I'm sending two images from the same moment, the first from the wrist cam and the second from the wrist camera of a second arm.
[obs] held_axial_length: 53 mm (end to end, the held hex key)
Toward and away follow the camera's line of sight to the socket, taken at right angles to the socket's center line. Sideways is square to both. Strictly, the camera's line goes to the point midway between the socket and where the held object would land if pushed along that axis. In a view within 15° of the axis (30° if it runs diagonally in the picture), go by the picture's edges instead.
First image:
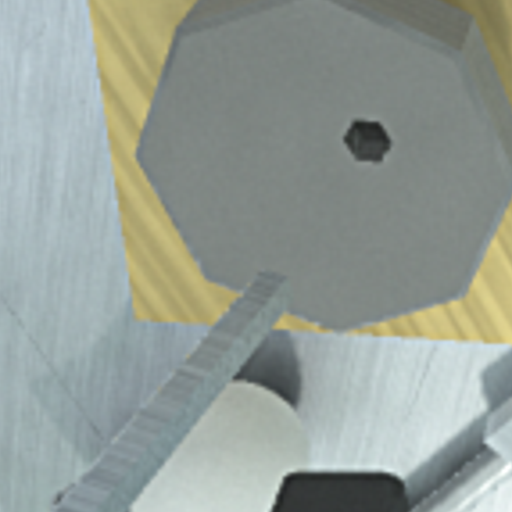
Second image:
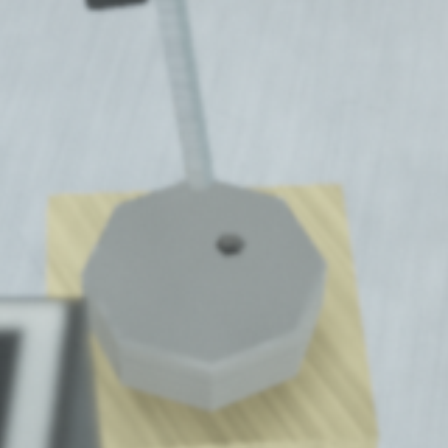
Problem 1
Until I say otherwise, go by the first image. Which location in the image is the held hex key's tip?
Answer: [273, 289]
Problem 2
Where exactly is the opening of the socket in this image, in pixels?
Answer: [367, 141]
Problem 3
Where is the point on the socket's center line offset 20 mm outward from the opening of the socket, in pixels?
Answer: [329, 232]
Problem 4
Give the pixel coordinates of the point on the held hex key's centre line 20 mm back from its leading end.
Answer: [184, 396]
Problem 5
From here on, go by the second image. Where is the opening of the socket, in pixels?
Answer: [230, 244]
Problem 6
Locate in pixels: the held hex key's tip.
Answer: [201, 180]
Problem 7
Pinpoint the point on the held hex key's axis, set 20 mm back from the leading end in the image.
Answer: [183, 77]
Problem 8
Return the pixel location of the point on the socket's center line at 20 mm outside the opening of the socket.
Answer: [233, 157]
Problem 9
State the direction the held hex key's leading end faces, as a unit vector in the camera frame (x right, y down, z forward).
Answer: [0.08, 0.72, 0.69]
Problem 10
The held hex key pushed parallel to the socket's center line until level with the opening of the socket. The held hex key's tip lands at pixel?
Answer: [199, 273]
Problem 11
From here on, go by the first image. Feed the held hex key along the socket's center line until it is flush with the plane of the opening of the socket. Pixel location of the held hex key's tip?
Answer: [319, 187]
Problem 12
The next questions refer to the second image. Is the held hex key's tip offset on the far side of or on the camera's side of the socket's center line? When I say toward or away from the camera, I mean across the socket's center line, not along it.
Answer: camera's side
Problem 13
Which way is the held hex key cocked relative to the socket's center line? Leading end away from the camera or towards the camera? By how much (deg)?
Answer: 2.6° towards
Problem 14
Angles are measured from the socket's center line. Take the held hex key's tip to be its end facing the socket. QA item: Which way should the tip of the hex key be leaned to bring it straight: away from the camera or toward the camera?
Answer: The tip should be leaned 2.6° away from the camera.
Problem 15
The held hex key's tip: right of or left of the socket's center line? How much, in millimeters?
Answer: 4.5 mm left
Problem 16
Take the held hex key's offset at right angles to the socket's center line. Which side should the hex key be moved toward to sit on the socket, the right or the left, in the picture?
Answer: right
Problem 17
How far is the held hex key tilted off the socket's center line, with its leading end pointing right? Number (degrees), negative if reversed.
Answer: 7.2
